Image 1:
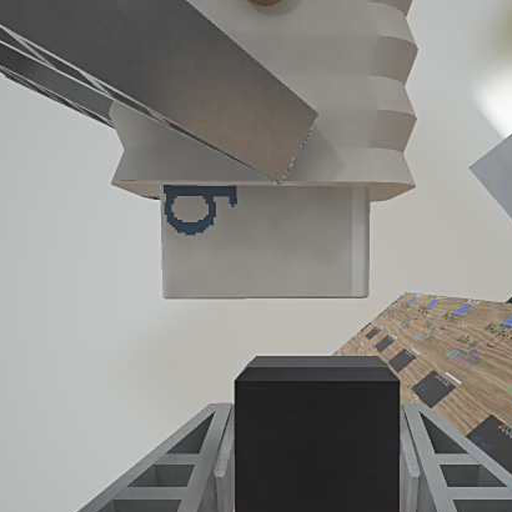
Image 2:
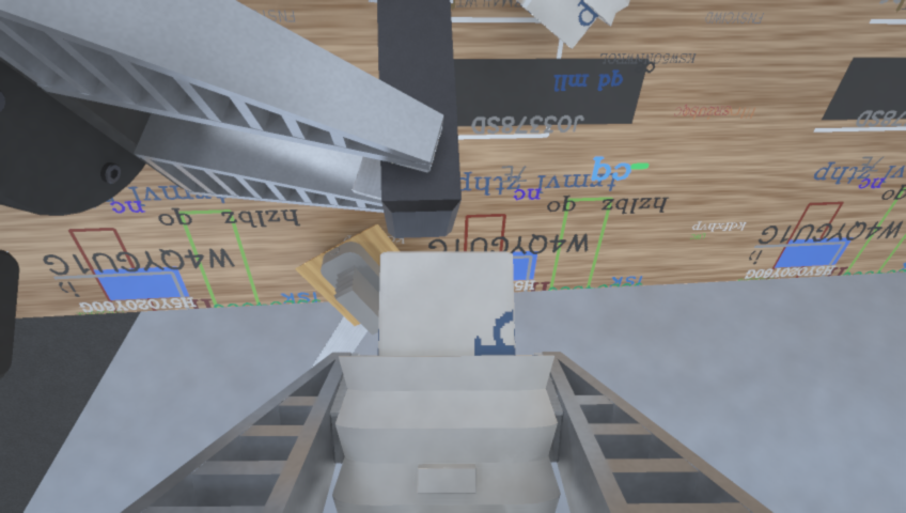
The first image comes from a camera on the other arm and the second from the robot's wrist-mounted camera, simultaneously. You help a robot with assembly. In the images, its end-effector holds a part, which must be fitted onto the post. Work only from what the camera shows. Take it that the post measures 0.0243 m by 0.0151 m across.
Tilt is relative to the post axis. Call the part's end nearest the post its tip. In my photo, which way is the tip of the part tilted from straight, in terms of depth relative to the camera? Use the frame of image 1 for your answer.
Away from the camera

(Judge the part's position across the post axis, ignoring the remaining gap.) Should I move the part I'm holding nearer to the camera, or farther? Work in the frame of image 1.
I should move it nearer.

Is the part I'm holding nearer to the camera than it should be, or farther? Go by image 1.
It's farther than it should be.

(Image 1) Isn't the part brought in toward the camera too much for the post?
No

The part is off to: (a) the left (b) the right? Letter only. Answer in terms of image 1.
a
